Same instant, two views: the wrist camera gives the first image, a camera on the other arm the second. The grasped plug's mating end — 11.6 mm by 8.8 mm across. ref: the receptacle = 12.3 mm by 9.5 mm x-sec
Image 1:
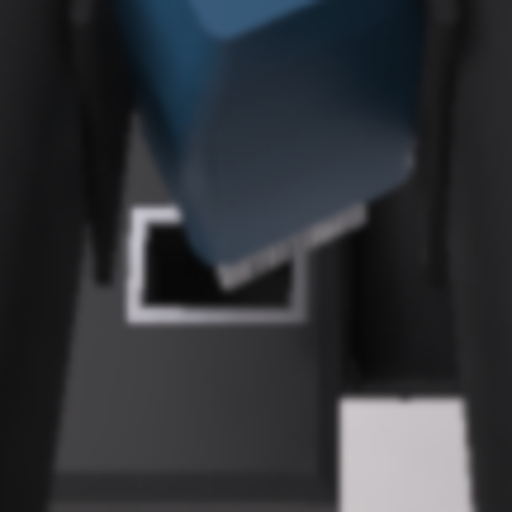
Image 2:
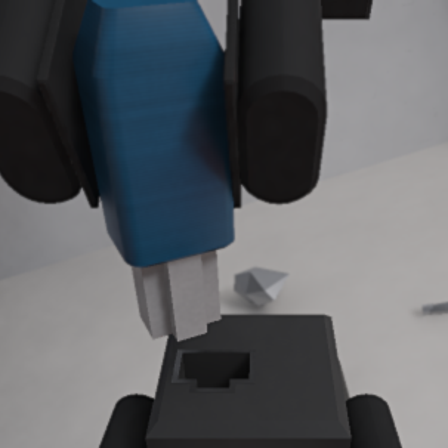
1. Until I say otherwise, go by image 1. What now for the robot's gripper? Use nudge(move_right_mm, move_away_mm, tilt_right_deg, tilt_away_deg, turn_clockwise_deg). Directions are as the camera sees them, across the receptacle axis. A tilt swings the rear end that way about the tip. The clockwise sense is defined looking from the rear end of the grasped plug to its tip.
nudge(-5.1, 0.0, 0, -2, 27)
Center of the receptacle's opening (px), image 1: (217, 264)
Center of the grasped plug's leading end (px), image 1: (277, 217)
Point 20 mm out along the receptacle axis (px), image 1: (206, 185)
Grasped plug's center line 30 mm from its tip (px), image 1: (270, 55)
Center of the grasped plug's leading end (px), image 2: (180, 319)
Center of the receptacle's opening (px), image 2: (214, 365)
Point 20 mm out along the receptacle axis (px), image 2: (207, 266)
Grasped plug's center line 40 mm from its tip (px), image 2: (148, 49)
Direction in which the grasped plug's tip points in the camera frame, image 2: [0.00, 0.76, 0.65]
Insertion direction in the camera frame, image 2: [0.00, 0.78, 0.62]
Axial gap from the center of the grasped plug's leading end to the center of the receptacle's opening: 10.5 mm
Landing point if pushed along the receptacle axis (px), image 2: (186, 368)
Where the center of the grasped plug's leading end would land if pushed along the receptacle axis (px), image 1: (279, 257)
